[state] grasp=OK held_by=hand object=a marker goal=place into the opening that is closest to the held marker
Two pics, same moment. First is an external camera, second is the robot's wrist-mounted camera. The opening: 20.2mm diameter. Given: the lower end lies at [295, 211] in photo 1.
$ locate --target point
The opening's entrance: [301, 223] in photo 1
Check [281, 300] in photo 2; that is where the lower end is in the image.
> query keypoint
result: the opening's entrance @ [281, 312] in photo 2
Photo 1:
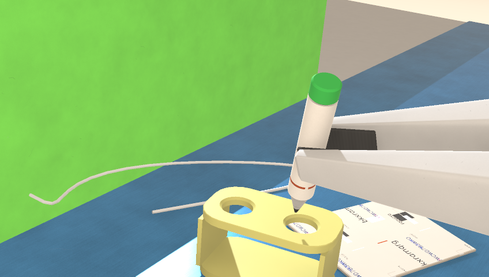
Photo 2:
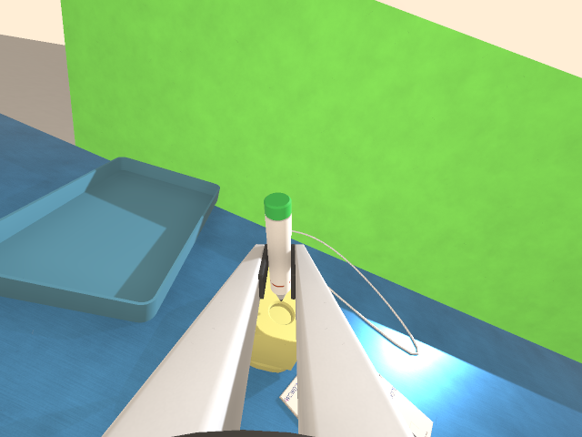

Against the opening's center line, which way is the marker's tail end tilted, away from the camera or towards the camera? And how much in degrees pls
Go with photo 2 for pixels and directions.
14° towards

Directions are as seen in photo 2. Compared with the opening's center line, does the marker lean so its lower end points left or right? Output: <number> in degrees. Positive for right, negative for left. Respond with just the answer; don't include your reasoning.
+15

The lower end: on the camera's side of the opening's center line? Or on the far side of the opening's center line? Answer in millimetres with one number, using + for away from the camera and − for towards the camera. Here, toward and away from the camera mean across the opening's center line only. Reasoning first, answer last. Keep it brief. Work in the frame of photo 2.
Photo 2: lower end at [281, 300], opening at [281, 312]
Photo 1: lower end at [295, 211], opening at [301, 223]
Let g be the gap along the axis, d the offset away from photo 2's camera, and s the offset to the right in photo 2
s ≈ -4.3 mm
In photo 2 it looks 7.9 mm out along the axis: 0.66 g + 0.75 d + 0.01 s = 7.9
In photo 1 it looks -4.6 mm across the axis (right is positive): -0.86 d + 0.5 s = -4.6
Solving: g = 8.8 mm, d = 2.8 mm
So: +2.8
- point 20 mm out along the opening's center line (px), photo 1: [305, 194]
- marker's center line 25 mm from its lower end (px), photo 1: [302, 183]
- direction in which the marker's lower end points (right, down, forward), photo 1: [-0.10, 0.73, 0.68]
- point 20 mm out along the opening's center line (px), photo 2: [289, 296]
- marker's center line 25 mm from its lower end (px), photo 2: [280, 281]
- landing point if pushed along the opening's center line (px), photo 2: [278, 307]
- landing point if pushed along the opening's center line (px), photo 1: [294, 224]

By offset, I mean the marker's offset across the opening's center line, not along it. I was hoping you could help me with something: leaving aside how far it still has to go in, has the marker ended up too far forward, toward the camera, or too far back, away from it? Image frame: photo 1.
forward

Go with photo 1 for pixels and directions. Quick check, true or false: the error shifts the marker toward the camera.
True

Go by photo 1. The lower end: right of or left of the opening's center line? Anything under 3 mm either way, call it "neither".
left

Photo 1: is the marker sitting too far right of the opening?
no
